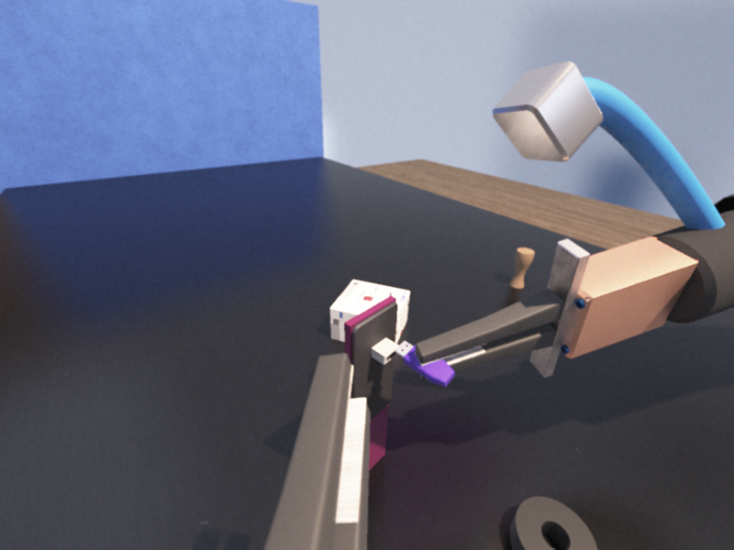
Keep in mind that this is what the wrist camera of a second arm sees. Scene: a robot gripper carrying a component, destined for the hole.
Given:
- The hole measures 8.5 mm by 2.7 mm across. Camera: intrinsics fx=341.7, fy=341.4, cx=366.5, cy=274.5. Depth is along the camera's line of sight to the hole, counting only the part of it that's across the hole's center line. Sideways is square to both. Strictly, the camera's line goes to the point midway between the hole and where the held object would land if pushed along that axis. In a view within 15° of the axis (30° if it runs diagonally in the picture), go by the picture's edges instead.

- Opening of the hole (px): [391, 355]
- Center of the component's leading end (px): [399, 346]
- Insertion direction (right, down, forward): [-0.73, -0.35, 0.59]
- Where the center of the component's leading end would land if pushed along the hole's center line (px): [397, 344]
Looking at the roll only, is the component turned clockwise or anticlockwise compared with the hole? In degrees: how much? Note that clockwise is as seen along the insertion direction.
Can't tell exactly from this view: somewhere between 10° clockwise and 20° anticlockwise. I'd look again from closer, or from another side.
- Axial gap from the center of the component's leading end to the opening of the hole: 2 mm
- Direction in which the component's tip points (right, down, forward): [-0.70, -0.38, 0.60]
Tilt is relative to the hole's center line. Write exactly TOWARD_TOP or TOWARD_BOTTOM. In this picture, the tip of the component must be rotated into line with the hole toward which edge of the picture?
TOWARD_BOTTOM
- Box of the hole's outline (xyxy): [386, 350, 397, 360]
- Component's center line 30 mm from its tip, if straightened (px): [449, 376]
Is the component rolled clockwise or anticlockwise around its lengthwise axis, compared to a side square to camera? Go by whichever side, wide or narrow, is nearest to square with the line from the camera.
Clockwise
